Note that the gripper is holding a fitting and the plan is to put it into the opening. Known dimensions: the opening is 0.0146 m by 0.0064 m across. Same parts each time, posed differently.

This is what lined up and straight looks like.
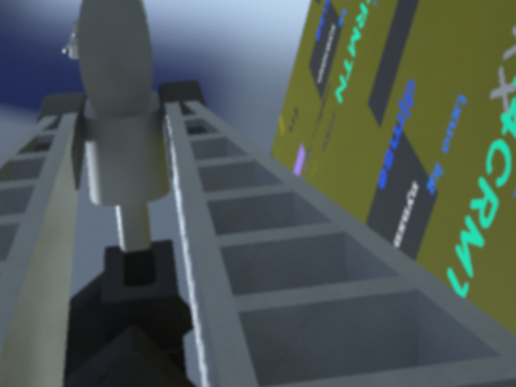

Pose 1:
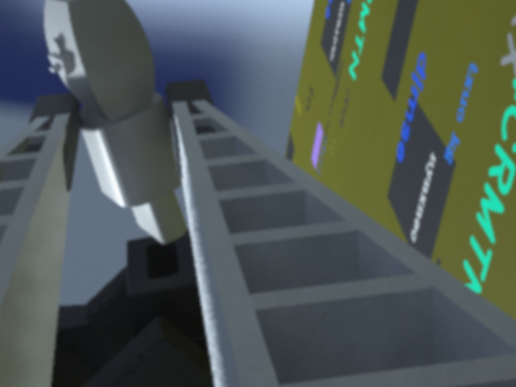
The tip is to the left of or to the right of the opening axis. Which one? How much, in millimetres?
1 mm right
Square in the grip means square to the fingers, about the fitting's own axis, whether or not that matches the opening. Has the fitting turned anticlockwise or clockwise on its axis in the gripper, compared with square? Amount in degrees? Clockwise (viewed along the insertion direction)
24° anticlockwise
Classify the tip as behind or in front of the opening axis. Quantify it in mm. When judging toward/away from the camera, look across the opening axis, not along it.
2 mm in front
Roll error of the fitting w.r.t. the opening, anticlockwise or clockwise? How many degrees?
23° anticlockwise
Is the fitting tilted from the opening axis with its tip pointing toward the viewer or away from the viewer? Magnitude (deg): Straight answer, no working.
1° away
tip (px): (162, 227)
